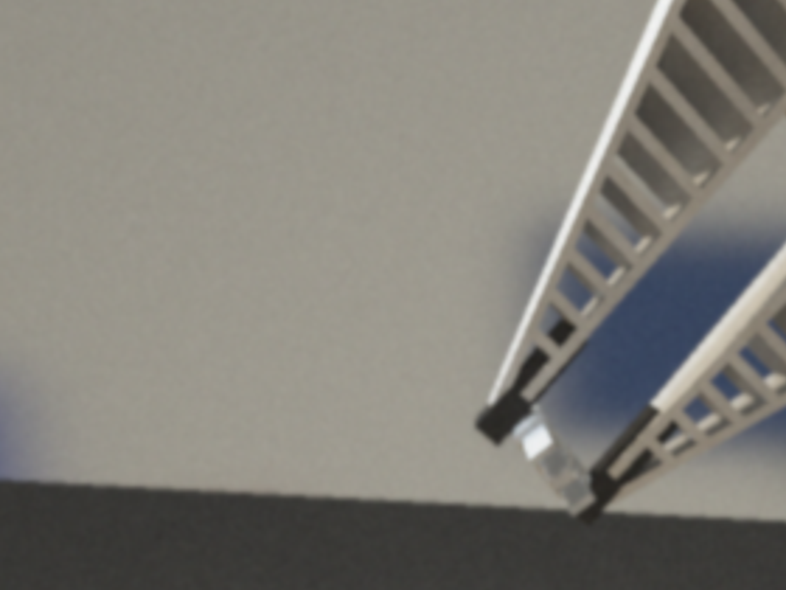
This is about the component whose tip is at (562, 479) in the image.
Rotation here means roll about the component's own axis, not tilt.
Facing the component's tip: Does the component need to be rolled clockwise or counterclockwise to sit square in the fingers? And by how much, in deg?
11° counterclockwise
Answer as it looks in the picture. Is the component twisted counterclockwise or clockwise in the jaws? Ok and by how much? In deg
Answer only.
11° clockwise
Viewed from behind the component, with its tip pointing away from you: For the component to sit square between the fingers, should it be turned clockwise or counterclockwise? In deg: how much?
11° clockwise
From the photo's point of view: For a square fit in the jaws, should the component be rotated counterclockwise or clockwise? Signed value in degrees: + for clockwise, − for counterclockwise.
-11
